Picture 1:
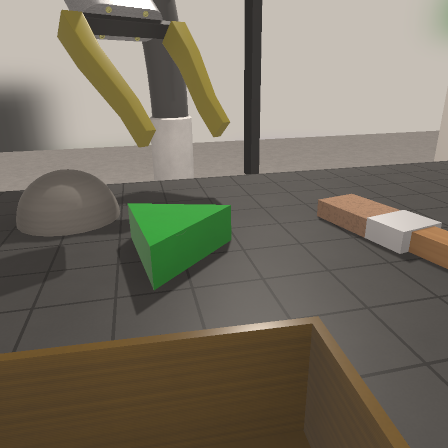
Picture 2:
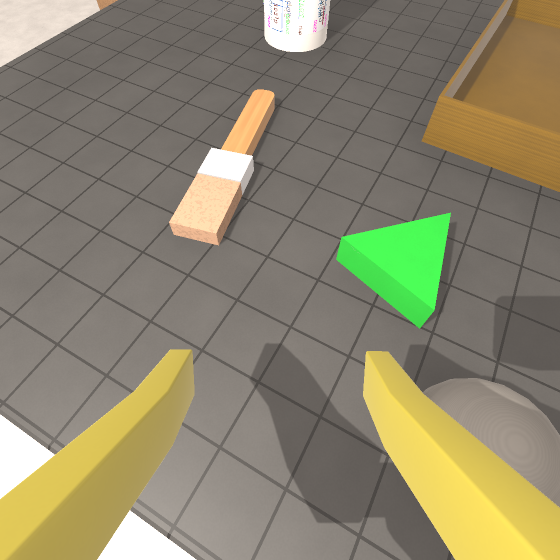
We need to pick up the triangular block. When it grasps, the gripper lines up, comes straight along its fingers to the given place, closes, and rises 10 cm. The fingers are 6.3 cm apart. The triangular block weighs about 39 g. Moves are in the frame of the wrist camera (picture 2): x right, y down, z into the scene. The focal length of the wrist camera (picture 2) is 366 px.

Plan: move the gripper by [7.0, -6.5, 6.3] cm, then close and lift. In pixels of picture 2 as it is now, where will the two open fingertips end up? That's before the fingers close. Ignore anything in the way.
[349, 223] and [465, 224]

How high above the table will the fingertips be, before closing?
3.3 cm

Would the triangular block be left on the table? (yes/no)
yes
